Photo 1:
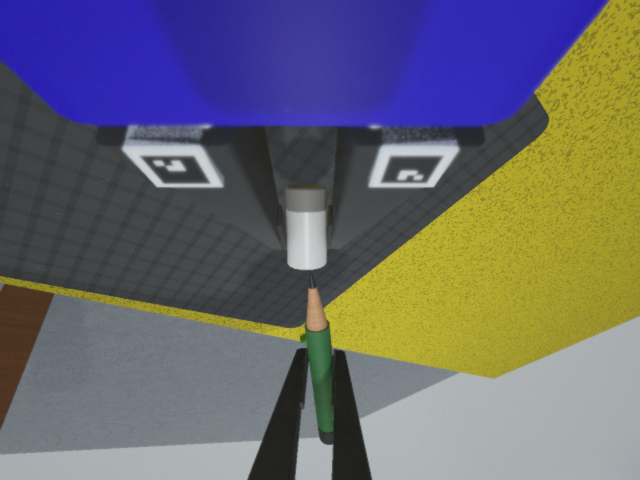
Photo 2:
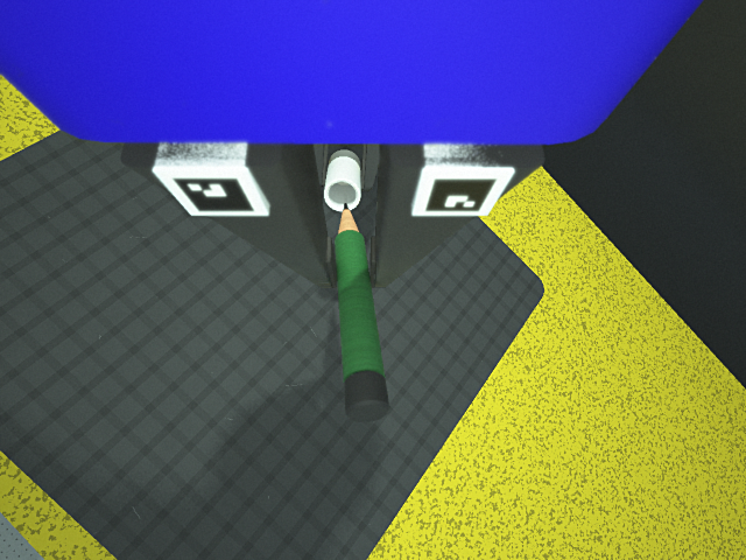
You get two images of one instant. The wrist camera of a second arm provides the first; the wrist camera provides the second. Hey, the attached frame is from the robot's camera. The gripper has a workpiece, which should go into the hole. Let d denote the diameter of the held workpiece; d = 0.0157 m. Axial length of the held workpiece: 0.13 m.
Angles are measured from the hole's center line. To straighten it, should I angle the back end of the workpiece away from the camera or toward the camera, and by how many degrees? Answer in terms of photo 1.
Toward the camera, 3 degrees
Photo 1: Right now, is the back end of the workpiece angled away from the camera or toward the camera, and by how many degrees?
Away from the camera, 3 degrees
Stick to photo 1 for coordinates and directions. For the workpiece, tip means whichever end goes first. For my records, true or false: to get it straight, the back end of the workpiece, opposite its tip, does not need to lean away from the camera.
True
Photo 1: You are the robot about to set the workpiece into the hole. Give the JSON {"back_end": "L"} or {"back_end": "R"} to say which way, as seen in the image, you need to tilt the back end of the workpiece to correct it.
{"back_end": "L"}
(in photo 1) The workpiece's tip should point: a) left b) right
b
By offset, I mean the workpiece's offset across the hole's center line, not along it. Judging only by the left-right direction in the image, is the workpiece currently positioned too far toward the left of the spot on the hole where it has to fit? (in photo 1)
No
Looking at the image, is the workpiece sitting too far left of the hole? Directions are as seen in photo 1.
No
